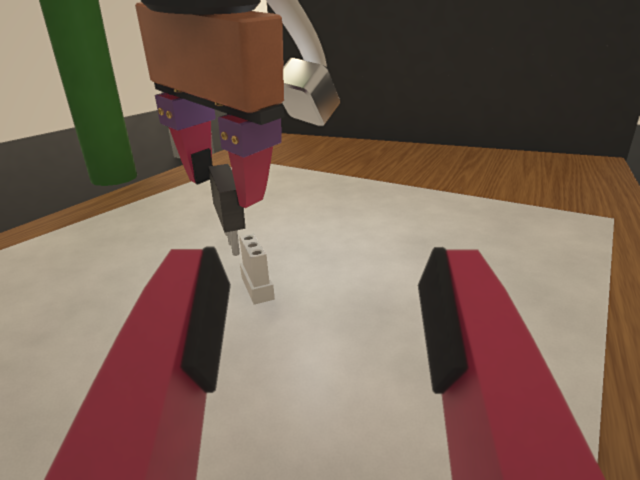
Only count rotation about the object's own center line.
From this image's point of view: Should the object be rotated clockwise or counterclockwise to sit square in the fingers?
counterclockwise
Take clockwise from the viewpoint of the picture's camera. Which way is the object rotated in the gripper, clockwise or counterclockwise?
clockwise
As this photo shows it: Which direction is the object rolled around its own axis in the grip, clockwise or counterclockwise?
clockwise
